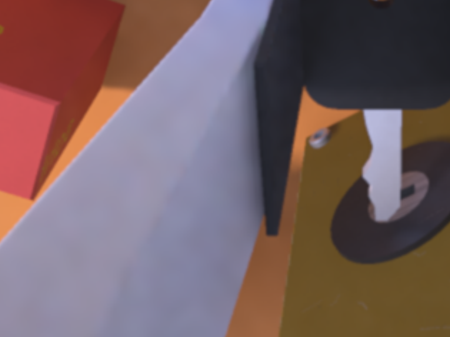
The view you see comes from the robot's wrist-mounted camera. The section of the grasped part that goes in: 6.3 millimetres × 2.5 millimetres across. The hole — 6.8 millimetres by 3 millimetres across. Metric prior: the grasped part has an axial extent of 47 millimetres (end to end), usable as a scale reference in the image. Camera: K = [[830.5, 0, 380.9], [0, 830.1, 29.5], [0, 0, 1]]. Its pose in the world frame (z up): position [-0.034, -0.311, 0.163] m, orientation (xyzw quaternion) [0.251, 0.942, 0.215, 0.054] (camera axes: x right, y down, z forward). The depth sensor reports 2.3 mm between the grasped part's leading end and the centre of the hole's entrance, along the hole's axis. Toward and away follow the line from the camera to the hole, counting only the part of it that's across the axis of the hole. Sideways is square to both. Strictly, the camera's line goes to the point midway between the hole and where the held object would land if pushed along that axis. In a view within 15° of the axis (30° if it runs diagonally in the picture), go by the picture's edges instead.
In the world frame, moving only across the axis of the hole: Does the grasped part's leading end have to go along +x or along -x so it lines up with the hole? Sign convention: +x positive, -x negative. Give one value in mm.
-2

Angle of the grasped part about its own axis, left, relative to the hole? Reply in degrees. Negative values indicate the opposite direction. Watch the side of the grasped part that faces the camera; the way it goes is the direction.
0.2

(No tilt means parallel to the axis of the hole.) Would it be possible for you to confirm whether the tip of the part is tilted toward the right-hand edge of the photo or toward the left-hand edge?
It is tilted toward the left-hand edge.

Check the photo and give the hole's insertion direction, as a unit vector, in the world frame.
[0.00, 1.00, 0.00]

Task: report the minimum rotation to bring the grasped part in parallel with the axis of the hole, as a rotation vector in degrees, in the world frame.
[-1, 0, 30]

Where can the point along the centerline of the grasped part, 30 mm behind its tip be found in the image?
(381, 61)

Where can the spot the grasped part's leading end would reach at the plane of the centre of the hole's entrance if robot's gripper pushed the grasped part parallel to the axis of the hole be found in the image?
(387, 225)

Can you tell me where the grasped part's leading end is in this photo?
(381, 216)

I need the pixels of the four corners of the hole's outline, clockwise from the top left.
(381, 199), (414, 183), (415, 193), (382, 209)

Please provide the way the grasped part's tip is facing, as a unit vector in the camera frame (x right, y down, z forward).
[0.00, 0.91, 0.42]

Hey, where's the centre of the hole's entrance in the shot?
(398, 196)

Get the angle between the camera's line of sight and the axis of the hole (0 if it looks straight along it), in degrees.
57.7°

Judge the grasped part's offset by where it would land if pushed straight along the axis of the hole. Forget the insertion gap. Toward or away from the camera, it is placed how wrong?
Too much toward the camera

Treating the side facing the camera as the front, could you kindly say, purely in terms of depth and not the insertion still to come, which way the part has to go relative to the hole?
Toward the back

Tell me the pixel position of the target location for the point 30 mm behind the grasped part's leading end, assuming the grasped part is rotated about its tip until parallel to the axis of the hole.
(287, 84)
